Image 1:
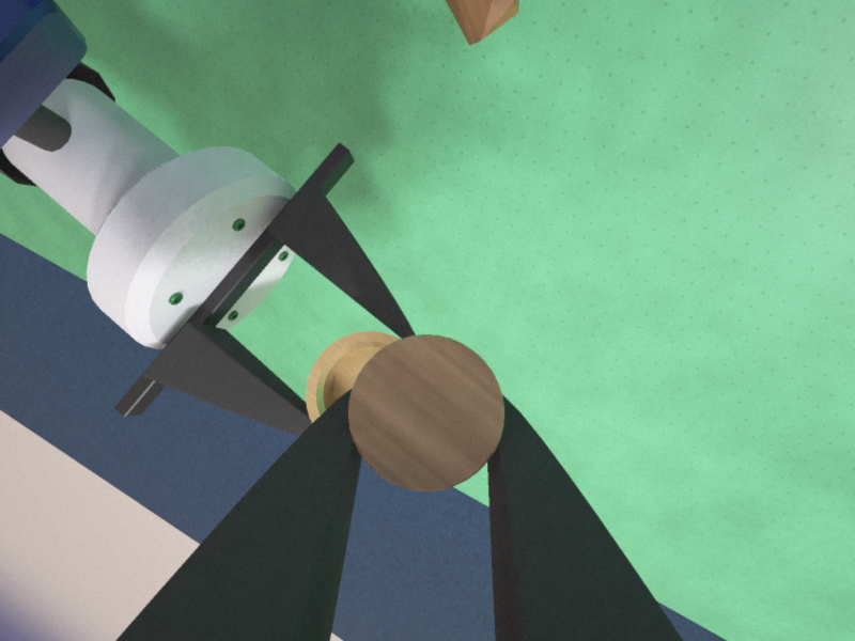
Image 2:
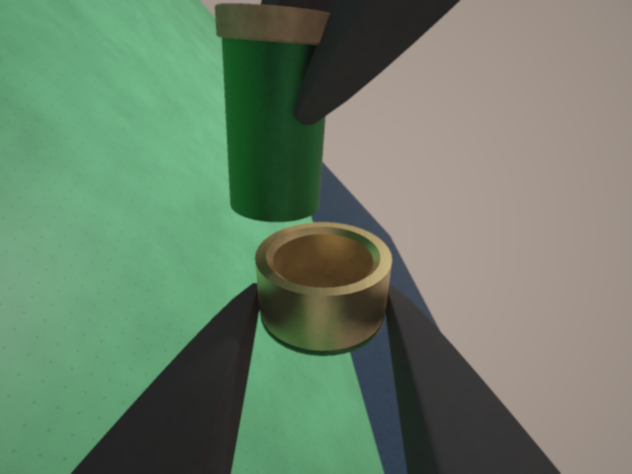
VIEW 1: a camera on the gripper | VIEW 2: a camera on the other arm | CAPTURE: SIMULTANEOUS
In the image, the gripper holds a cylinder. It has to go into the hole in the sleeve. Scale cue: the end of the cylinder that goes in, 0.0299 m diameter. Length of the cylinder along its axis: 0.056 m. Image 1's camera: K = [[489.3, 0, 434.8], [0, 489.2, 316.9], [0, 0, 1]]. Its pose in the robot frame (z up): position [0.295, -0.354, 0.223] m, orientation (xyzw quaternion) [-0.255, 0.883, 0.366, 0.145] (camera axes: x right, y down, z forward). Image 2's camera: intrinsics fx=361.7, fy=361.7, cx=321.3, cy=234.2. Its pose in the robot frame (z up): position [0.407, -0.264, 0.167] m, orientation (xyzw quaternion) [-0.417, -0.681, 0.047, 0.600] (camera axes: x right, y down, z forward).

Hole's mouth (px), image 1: (369, 394)
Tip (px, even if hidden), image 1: (431, 383)
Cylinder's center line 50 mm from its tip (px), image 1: (427, 408)
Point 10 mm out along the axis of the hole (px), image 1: (365, 396)
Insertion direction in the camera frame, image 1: [-0.01, 0.08, 1.00]
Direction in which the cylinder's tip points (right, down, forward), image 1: [0.01, 0.02, 1.00]
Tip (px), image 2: (275, 203)
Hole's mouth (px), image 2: (323, 253)
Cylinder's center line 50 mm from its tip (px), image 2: (277, 35)
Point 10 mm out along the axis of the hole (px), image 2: (323, 225)
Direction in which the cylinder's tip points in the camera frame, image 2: [-0.07, 0.88, 0.46]
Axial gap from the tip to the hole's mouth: 11.0 mm
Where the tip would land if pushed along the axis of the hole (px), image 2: (276, 231)
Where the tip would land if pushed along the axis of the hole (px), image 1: (431, 381)

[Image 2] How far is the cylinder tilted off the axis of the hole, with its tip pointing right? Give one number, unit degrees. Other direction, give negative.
-3

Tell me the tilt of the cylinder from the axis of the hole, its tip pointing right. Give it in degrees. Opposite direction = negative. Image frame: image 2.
-3

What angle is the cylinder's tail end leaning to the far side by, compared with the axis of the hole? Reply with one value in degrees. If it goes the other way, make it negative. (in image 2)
+1

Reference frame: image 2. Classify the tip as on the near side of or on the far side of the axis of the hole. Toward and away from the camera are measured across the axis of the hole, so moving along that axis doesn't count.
Far side

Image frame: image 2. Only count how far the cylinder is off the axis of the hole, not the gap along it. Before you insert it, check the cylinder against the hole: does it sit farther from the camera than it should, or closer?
Farther

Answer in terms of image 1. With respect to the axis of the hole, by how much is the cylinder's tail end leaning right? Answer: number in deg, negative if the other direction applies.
-1
